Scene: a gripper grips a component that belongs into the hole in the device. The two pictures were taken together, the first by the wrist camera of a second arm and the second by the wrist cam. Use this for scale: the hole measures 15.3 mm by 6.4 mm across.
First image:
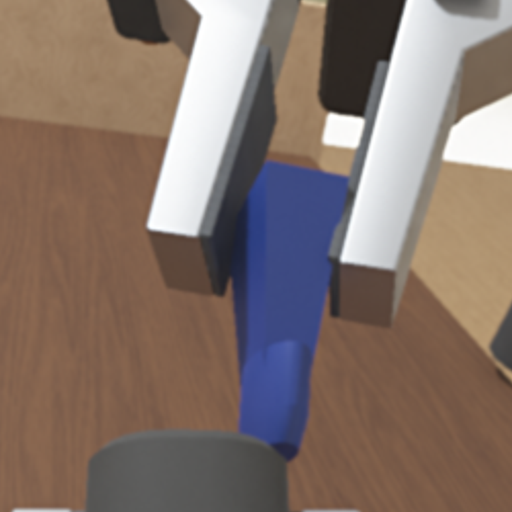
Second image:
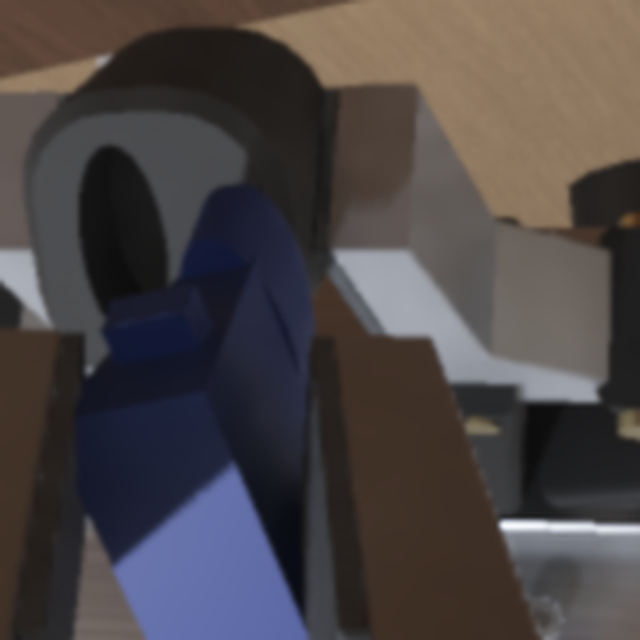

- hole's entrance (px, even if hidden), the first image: (165, 470)
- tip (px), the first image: (270, 456)
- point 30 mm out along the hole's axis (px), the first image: (170, 224)
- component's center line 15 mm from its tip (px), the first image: (278, 321)
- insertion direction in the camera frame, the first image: [0.02, 0.91, -0.42]
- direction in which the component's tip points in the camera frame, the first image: [-0.06, 0.95, -0.30]
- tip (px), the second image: (266, 257)
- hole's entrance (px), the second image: (123, 247)
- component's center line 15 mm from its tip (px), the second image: (226, 386)
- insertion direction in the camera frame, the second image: [0.21, -0.36, 0.91]
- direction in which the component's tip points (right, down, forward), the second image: [0.13, -0.48, 0.87]
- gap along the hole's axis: 0.15 cm
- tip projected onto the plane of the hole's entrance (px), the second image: (272, 248)
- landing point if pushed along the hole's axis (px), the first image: (271, 470)
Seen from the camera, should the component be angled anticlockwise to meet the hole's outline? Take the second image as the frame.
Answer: No
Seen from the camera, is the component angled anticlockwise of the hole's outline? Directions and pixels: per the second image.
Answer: Yes
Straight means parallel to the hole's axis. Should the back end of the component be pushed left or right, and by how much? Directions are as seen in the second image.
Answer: Left, 4.7°
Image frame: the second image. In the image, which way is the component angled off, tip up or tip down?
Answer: Tip up
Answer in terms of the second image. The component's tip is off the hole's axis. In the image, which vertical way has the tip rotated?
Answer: Up
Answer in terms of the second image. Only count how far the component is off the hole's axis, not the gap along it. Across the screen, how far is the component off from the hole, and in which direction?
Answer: 10.7 mm to the right
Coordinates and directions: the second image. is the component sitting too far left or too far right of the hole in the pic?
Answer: too far right
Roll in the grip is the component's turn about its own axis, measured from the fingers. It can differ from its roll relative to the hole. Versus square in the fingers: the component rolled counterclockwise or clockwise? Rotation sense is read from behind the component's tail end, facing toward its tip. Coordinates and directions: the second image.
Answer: counterclockwise
